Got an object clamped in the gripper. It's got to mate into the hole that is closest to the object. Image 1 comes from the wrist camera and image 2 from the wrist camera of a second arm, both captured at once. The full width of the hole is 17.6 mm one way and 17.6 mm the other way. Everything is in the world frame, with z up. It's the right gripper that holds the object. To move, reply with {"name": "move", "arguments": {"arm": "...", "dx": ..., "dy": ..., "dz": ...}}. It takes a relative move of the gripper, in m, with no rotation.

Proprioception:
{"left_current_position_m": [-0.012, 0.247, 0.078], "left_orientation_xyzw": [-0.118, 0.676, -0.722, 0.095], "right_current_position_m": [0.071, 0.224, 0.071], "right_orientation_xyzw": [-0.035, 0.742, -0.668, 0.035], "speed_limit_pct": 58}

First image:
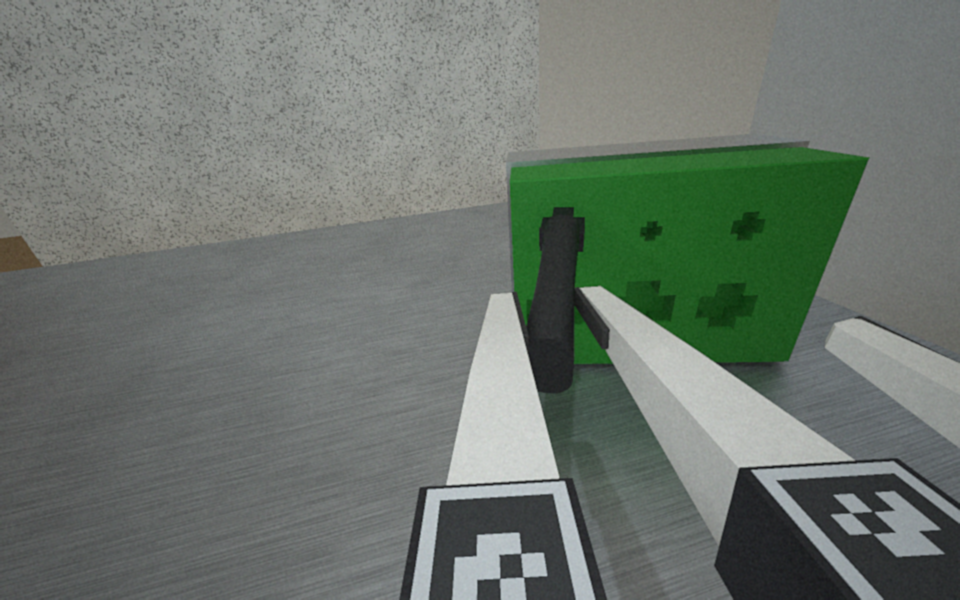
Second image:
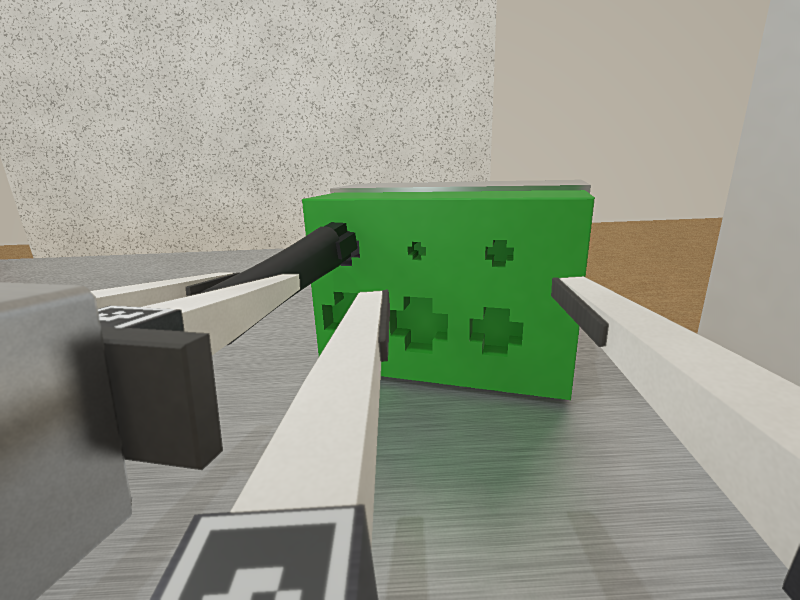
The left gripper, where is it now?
[-0.012, 0.247, 0.078]
